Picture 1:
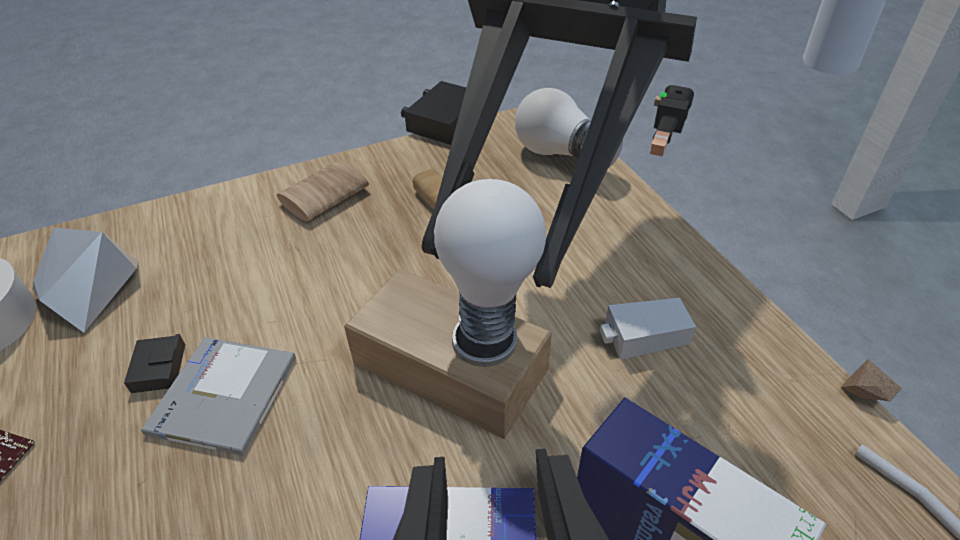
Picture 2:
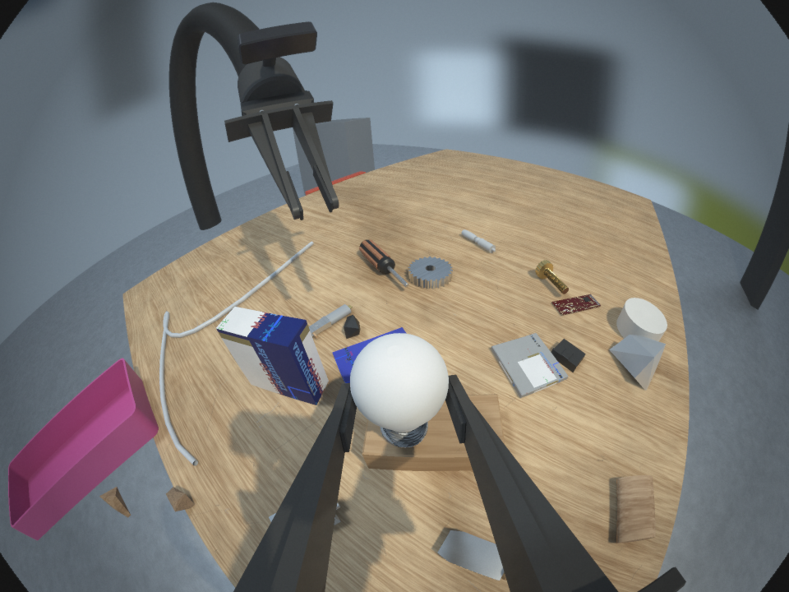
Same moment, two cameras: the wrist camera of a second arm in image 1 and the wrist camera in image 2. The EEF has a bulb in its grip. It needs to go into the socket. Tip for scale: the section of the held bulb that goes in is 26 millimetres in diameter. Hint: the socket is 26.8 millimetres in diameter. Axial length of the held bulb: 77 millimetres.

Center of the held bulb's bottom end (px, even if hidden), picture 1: [486, 324]
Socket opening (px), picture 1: [484, 334]
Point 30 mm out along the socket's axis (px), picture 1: [483, 289]
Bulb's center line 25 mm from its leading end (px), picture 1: [488, 286]
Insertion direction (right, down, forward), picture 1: [0.02, 0.72, 0.70]
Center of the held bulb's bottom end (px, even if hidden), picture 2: [406, 429]
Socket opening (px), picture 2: [403, 423]
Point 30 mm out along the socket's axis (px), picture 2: [401, 398]
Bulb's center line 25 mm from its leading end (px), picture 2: [403, 411]
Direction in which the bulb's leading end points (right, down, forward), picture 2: [0.09, 0.77, 0.64]
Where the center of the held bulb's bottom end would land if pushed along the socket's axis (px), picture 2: [406, 430]
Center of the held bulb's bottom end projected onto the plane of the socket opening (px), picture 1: [486, 326]
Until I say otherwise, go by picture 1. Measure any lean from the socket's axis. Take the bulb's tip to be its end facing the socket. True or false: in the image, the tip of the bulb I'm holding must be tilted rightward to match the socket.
True
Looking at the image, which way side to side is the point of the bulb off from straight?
Left
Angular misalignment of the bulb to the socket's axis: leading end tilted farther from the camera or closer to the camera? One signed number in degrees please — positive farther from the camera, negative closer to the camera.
-1
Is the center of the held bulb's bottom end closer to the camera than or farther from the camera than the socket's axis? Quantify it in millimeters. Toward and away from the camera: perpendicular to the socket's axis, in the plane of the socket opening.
5.1 mm farther
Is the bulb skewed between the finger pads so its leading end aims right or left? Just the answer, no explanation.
Left
